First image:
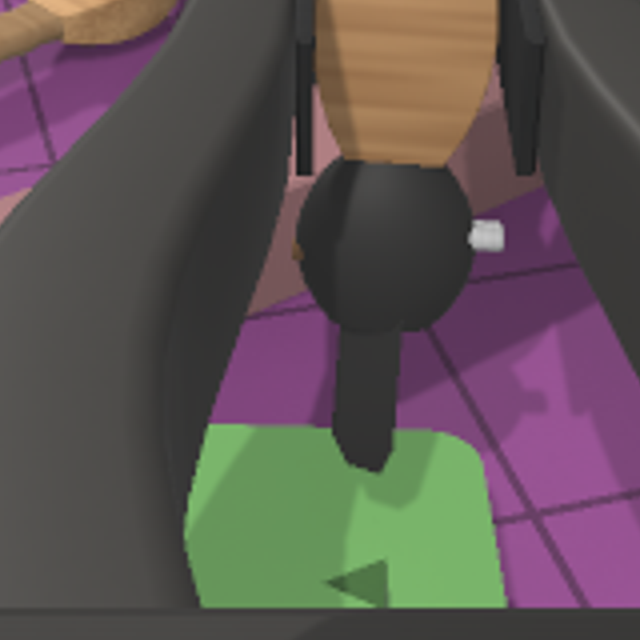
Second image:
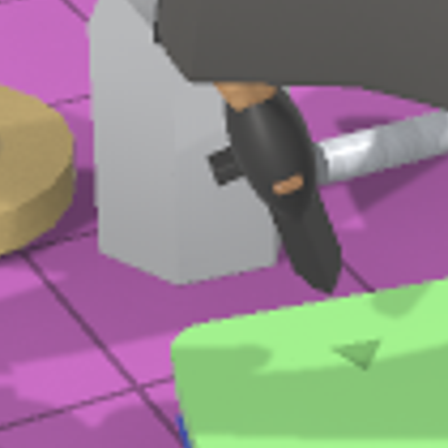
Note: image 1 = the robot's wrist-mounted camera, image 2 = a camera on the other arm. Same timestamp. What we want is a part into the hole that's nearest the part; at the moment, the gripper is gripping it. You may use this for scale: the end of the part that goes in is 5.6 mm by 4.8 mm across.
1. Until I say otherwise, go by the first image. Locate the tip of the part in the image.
[368, 466]
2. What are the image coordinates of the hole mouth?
[366, 584]
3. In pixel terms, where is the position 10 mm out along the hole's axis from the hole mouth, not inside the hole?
[372, 477]
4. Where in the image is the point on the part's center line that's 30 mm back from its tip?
[396, 96]
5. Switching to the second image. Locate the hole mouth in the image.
[359, 352]
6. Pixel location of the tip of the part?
[328, 287]
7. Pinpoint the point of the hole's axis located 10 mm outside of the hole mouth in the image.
[353, 273]
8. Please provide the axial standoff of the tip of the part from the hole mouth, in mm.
8.9 mm
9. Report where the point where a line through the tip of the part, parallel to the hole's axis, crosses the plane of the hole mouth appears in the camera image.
[334, 357]
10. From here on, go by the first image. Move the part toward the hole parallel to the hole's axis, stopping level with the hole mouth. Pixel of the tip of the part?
[363, 559]
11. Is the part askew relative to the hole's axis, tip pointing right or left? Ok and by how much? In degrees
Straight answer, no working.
Left, 1 degree
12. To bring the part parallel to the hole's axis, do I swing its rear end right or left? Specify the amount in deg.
Left, 1 degree
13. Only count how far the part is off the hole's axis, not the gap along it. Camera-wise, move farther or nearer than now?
Nearer
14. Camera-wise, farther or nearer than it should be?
Farther
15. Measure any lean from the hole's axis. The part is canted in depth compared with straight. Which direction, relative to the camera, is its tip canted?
Toward the camera
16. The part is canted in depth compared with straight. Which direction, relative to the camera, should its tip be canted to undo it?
Away from the camera
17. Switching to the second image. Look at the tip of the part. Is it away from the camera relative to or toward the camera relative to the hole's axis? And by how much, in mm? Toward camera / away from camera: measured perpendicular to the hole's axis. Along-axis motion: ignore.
Toward, 0.6 mm
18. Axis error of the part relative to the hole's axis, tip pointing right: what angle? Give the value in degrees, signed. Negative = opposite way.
14
